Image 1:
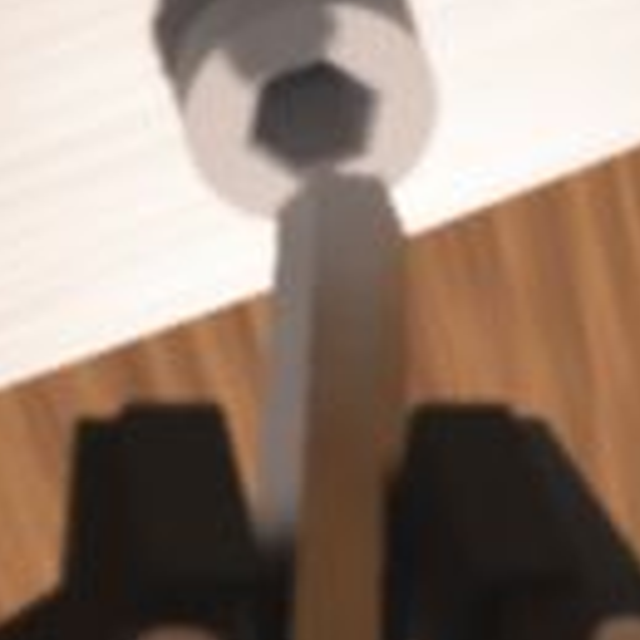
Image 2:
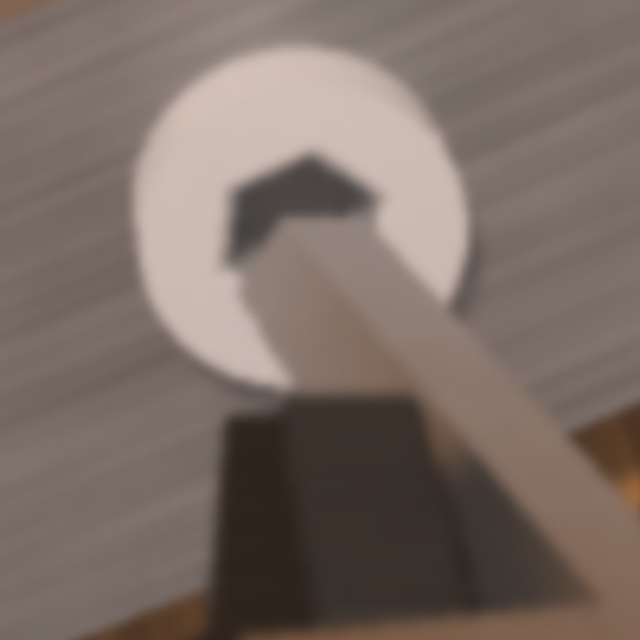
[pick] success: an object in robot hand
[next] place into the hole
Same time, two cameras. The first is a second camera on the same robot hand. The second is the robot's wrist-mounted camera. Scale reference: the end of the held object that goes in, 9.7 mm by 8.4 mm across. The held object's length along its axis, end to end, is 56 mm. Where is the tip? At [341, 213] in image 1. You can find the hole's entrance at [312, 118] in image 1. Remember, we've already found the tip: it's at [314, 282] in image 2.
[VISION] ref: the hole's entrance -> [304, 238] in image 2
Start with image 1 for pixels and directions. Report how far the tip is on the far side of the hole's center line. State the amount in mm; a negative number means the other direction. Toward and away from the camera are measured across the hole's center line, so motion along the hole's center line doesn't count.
+1.8
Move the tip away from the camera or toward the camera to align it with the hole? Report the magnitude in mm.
Toward, 1.8 mm
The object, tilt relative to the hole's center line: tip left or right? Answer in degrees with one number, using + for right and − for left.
+11
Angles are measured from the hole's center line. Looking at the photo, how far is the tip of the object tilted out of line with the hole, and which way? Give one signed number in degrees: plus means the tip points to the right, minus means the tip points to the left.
11°
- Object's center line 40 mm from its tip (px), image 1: [328, 613]
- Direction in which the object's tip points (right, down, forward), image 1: [0.14, -0.53, 0.84]
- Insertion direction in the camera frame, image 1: [-0.04, -0.50, 0.87]
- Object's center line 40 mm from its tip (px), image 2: [572, 596]
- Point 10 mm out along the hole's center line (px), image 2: [322, 306]
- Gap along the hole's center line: 10.6 mm
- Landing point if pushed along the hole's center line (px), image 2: [295, 212]
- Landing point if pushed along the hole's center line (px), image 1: [318, 137]
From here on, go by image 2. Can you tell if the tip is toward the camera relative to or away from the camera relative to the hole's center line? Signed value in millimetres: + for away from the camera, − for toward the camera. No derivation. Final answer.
-1.8
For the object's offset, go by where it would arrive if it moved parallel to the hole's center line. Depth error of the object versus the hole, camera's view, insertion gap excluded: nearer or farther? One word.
nearer
